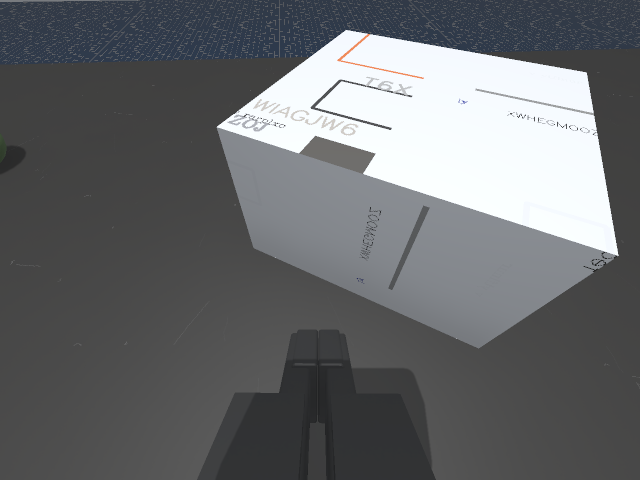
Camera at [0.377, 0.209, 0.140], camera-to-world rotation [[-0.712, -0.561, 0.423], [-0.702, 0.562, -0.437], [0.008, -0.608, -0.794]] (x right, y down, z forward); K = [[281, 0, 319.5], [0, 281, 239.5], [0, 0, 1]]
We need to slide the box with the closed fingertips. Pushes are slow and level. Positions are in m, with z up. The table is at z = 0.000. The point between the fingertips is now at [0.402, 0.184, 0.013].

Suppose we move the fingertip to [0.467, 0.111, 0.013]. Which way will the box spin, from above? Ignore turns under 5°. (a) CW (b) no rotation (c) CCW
a
